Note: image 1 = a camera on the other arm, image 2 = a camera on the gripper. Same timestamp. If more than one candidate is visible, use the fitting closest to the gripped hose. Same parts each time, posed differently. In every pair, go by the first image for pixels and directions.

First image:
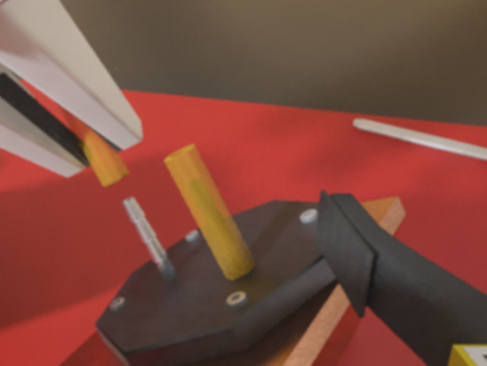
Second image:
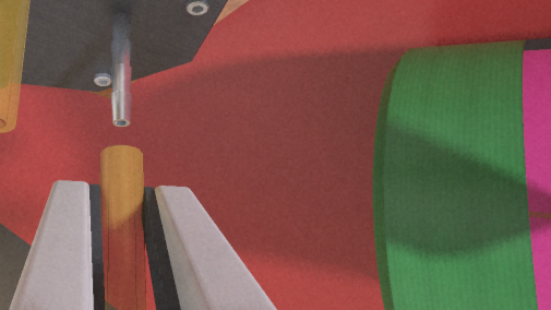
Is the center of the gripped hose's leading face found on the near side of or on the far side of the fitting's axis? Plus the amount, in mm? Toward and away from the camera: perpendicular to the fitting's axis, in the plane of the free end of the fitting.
0 mm
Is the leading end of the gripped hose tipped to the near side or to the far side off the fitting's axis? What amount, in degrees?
0°
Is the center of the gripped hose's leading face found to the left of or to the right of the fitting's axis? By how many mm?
0 mm
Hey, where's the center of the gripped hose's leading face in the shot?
(116, 179)
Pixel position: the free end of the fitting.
(127, 199)
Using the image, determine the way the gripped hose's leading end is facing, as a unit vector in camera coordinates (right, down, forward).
[0.46, 0.86, 0.21]

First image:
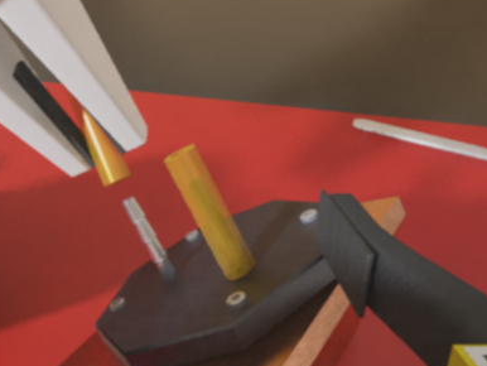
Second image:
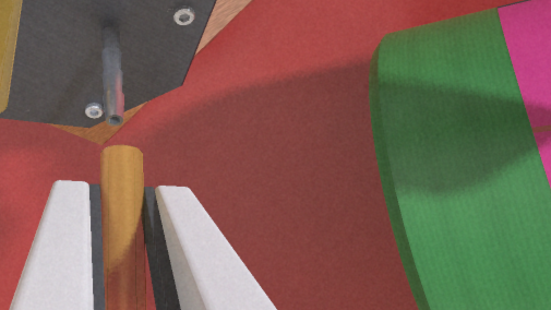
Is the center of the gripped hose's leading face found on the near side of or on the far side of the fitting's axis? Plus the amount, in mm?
4 mm to the far side
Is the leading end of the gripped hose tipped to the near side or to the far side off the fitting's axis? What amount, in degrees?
12° to the near side
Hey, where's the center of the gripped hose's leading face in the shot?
(118, 181)
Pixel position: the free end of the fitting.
(127, 199)
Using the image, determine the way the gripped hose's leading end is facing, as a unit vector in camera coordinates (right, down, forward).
[0.38, 0.92, -0.02]

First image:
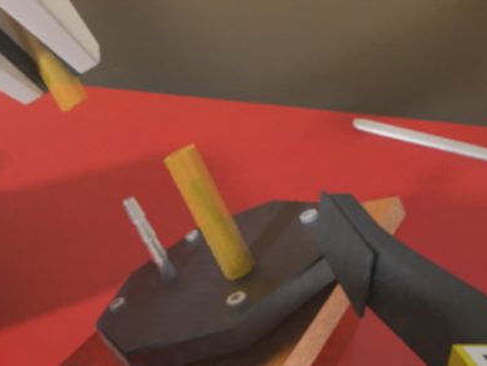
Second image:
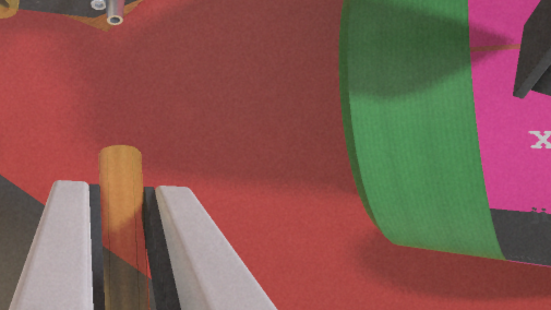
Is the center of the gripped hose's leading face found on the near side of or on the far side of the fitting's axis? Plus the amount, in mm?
4 mm to the far side
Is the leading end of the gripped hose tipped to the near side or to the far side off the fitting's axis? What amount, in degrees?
1° to the far side
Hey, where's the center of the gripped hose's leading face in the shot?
(76, 105)
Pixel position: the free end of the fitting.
(127, 199)
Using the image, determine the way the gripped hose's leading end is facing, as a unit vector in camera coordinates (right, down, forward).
[0.49, 0.84, 0.22]

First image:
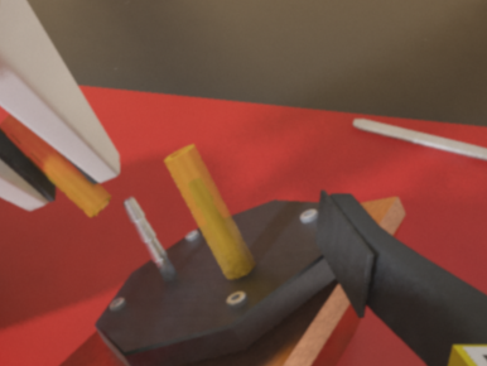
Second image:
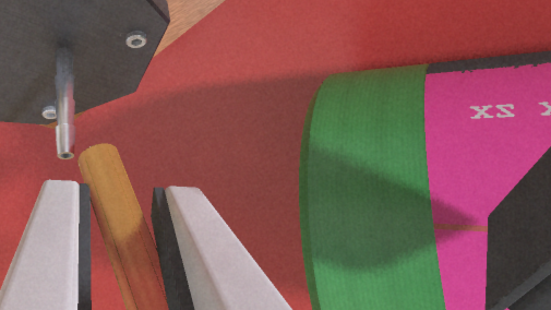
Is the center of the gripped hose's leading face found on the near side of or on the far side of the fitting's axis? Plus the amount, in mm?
2 mm to the near side
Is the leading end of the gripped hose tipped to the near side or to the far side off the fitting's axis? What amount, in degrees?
3° to the far side
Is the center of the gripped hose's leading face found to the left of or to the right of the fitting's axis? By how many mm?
7 mm left
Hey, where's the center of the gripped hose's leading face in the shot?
(101, 206)
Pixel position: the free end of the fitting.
(127, 199)
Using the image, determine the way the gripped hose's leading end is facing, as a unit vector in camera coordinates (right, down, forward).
[0.68, 0.68, 0.27]

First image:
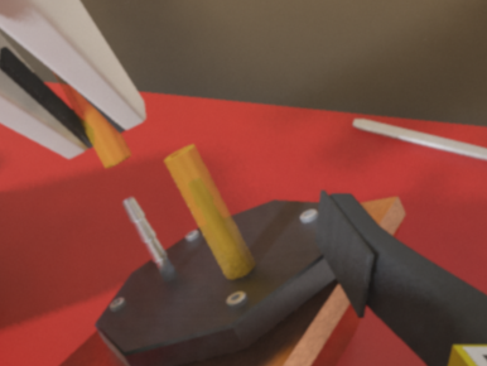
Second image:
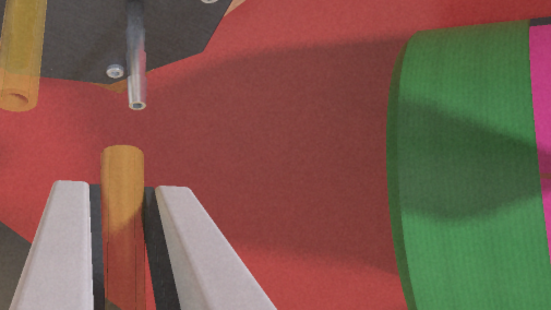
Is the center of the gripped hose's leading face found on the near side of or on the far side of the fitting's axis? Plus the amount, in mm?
1 mm to the near side
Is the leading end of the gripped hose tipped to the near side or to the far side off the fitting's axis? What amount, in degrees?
0°
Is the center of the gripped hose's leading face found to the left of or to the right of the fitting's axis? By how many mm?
3 mm right
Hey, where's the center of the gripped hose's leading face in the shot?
(119, 161)
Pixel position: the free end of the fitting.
(127, 199)
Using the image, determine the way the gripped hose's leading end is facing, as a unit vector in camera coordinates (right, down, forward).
[0.45, 0.87, 0.21]
